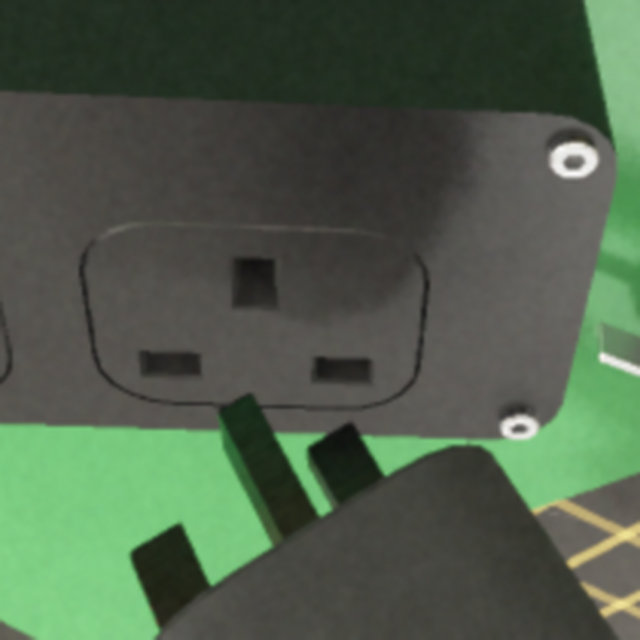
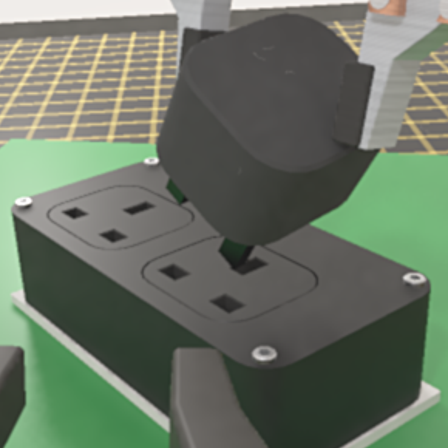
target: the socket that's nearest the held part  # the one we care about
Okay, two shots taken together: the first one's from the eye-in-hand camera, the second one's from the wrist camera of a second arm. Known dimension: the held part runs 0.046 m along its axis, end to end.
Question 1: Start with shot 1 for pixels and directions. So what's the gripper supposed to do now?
Swing the held part's back end 33 deg left, pivoting on its tip. Twist it 3 deg clockwise, as seen from its back end. Shift the held part 2 mm farther from the camera. Then slide it straight in.
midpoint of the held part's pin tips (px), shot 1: [239, 450]
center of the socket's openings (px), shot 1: [256, 322]
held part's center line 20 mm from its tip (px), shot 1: [329, 623]
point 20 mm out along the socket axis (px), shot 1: [237, 480]
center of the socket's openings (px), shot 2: [227, 275]
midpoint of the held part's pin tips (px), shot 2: [232, 212]
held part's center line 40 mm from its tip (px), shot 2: [285, 104]
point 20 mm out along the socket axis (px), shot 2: [226, 206]
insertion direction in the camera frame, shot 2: [0.06, 0.89, 0.45]
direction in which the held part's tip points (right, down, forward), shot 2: [-0.21, 0.55, 0.80]
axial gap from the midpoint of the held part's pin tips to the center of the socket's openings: 18 mm
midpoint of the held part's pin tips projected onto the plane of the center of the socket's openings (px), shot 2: [233, 272]
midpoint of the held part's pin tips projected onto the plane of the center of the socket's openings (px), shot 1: [256, 312]
